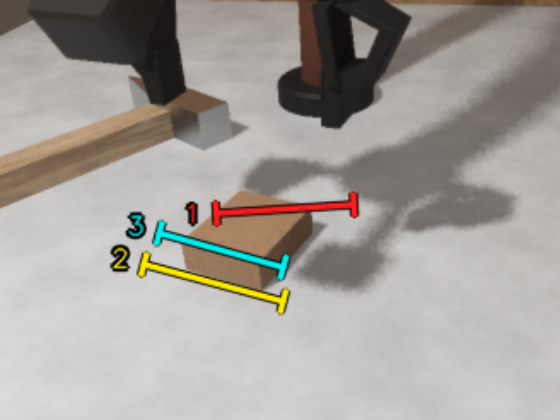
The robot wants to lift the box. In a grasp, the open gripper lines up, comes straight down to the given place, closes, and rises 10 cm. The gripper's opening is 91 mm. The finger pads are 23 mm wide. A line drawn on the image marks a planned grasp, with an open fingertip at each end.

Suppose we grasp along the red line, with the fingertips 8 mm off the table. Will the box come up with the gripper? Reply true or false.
false
